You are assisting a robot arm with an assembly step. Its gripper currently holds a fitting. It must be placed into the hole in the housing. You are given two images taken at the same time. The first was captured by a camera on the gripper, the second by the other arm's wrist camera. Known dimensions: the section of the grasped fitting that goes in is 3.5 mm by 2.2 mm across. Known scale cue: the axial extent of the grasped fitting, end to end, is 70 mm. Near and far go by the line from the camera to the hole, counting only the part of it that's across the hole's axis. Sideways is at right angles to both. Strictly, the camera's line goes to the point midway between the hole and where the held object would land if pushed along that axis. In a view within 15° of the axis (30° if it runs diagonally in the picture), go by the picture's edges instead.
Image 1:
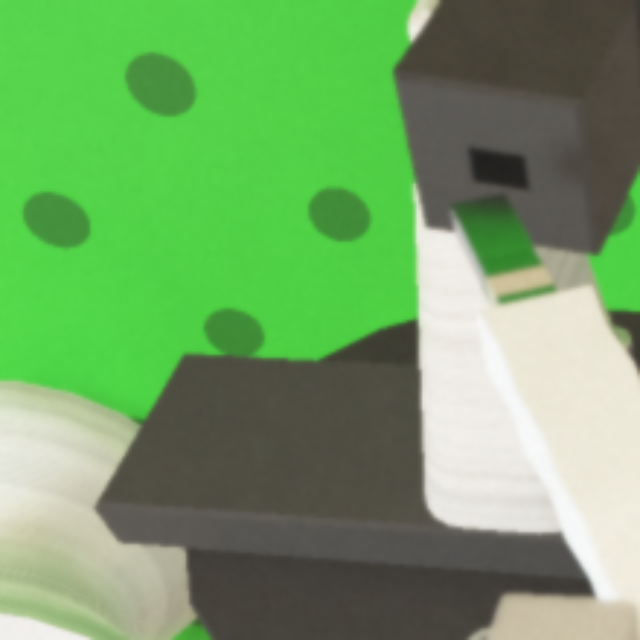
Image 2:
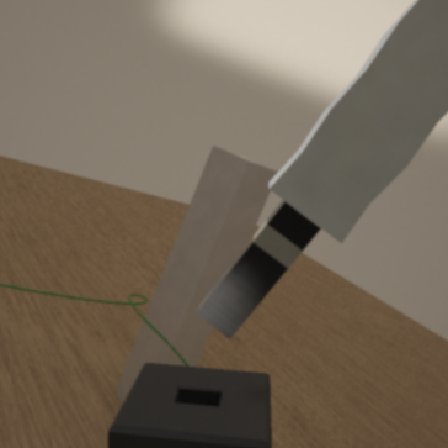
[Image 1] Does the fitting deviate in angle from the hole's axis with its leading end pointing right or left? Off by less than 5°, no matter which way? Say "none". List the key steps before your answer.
Leading end at (479, 213)
20 mm back along its center line: (583, 417)
If it were straight, that would be at (363, 419)
The difference has a component of 188.1 px right
At about 19.13 px/mm, that's 188.1 / 19.13 = 9.8 mm
Its rear end leans asin(9.8 / 20) = 29° that way, so its leading end points left
Final answer: Left
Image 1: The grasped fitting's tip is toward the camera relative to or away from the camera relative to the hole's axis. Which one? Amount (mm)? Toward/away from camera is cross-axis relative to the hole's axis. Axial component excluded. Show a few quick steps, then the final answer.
Image 1: leading end at (479, 213), hole at (497, 170)
Image 2: leading end at (214, 321), hole at (198, 395)
Let g be the gap along the axis, d the offset away from image 1's camera, and s the offset to the right in image 1
s ≈ 0.3 mm
In image 1 it looks 2.8 mm out along the axis: 0.62 g + 0.79 d = 2.8
In image 2 it looks 5.9 mm out along the axis: 0.87 g - 0.38 d - 0.32 s = 5.9
Solving: g = 6.3 mm, d = -1.4 mm
Final answer: 1.4 mm toward
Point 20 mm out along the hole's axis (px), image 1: (389, 360)
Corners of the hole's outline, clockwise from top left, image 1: (467, 148), (523, 157), (528, 192), (473, 183)
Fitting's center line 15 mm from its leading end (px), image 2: (327, 181)
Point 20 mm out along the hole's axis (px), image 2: (205, 159)
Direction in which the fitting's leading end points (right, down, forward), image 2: [-0.59, 0.78, 0.21]
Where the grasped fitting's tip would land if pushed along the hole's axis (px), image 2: (211, 390)
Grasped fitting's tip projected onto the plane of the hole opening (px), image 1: (511, 158)
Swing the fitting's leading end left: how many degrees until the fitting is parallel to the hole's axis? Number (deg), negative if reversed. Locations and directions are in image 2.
-34
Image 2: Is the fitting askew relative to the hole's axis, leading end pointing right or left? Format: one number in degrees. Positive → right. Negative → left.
-34
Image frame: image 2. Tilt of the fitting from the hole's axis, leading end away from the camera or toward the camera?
Away
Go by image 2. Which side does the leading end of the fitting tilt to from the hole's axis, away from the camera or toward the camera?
Away
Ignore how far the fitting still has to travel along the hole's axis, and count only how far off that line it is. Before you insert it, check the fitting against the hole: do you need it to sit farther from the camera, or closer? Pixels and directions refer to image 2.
Closer
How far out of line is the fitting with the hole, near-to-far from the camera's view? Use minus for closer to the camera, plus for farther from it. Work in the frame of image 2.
+0.9 mm
